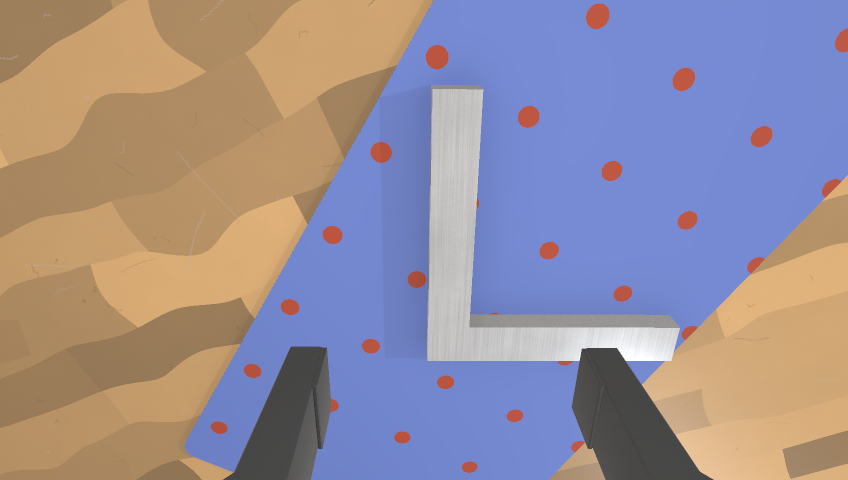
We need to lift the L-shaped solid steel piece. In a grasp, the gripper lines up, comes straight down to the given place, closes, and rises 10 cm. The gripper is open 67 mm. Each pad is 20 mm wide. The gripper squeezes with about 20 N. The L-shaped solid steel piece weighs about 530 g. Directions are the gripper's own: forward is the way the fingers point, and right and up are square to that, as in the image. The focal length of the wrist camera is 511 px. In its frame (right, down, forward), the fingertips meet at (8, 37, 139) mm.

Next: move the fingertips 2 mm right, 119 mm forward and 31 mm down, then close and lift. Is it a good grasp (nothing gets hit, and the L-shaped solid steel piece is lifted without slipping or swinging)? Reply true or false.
true
